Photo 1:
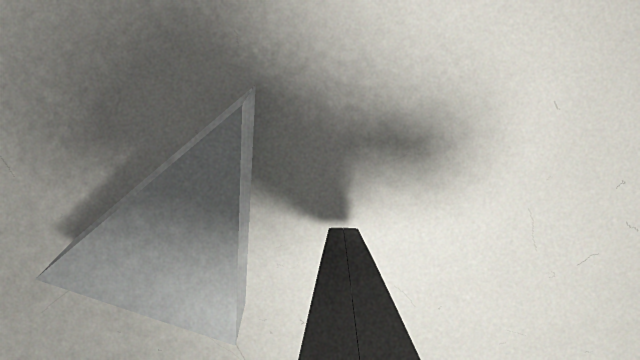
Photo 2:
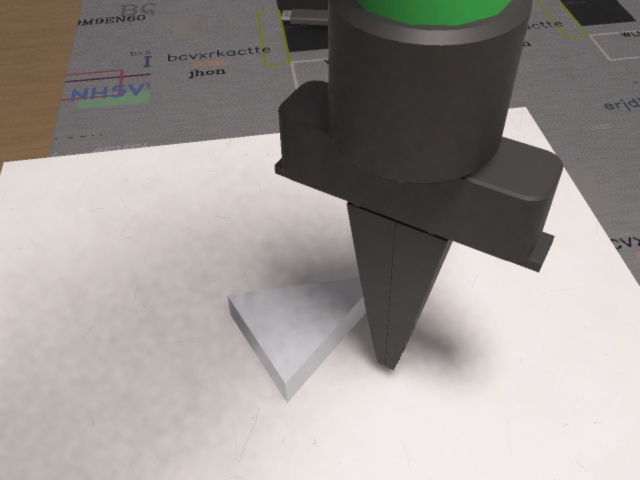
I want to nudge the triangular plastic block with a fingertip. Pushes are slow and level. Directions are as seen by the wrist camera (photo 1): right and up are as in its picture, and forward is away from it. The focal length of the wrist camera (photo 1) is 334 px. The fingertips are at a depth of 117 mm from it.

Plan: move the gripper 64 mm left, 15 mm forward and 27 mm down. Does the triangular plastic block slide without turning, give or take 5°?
No.
